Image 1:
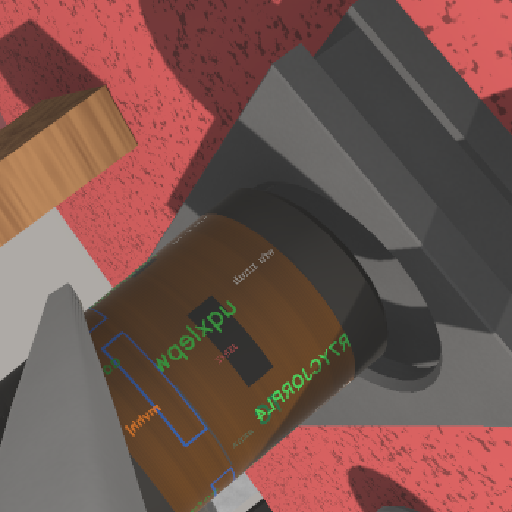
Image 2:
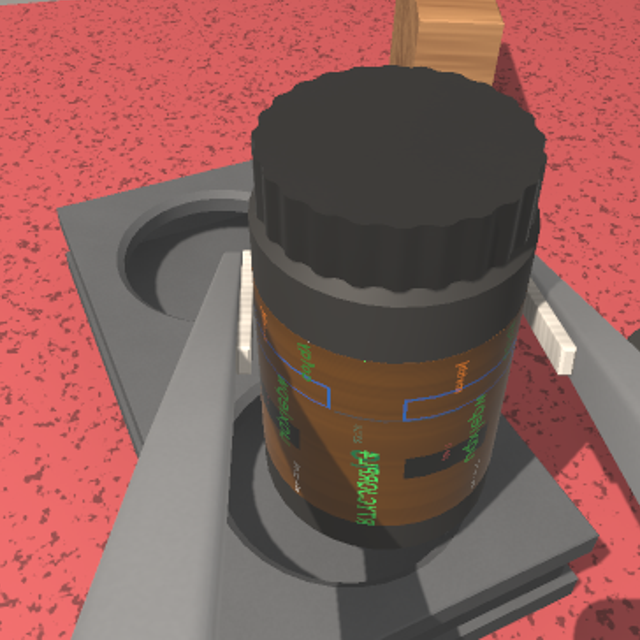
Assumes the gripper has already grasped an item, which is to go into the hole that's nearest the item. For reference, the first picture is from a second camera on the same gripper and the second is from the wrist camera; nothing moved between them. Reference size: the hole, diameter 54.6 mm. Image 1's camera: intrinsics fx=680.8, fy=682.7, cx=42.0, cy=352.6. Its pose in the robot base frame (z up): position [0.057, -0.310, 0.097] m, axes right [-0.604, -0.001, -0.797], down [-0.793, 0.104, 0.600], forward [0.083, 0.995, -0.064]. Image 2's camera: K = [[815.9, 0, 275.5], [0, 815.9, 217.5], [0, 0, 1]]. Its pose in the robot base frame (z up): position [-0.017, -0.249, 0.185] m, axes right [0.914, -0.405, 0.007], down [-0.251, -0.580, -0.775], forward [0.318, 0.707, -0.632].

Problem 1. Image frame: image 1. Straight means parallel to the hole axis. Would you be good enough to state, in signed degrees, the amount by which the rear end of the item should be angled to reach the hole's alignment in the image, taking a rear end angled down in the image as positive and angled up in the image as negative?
-2°
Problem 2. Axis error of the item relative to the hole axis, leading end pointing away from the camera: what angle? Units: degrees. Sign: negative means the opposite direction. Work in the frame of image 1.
-1
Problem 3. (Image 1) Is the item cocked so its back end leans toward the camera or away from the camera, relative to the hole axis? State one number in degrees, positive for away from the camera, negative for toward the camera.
1
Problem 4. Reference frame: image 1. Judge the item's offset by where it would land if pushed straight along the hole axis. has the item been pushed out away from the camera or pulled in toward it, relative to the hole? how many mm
pulled in toward the camera, 3.5 mm
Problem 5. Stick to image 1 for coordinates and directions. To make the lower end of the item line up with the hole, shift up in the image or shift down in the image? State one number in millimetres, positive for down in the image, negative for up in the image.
6.8
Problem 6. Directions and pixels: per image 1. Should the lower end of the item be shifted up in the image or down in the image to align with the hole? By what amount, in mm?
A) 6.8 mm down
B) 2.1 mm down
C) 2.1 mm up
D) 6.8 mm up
A
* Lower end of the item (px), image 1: (304, 271)
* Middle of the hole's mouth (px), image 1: (330, 290)
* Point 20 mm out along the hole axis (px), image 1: (262, 342)
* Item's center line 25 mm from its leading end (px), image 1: (219, 342)
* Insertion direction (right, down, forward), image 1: [0.80, -0.60, 0.06]
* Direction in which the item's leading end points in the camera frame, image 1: [0.77, -0.63, 0.05]
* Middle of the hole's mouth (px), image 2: (340, 460)
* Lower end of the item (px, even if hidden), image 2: (375, 451)
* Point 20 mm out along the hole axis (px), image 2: (345, 404)
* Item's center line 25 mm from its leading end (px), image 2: (379, 378)
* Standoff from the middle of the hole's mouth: 3.4 mm
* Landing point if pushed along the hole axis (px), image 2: (373, 459)
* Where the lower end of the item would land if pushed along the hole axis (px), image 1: (315, 262)
